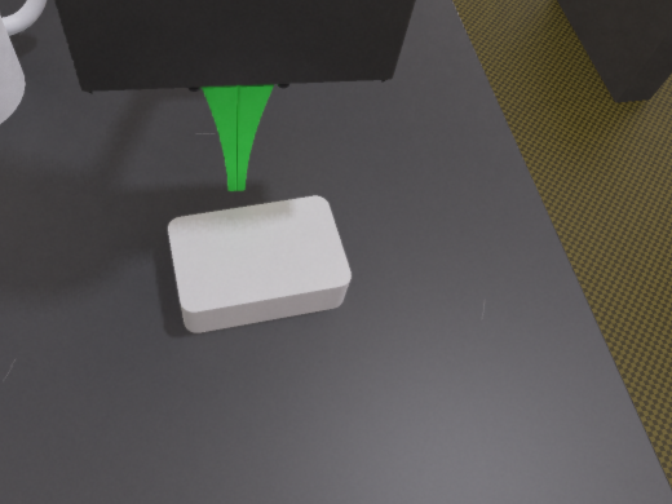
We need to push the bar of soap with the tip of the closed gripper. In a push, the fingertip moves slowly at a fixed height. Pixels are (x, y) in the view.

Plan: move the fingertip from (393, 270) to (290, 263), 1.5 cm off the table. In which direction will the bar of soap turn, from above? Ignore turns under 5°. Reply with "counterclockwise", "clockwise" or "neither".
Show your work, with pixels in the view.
In the view, it goes mostly left.
The center of mass is at (257, 263).
The push's line passes through the center of mass.
Pushing left, through the center of mass, slides it with almost no turn.
Answer: neither
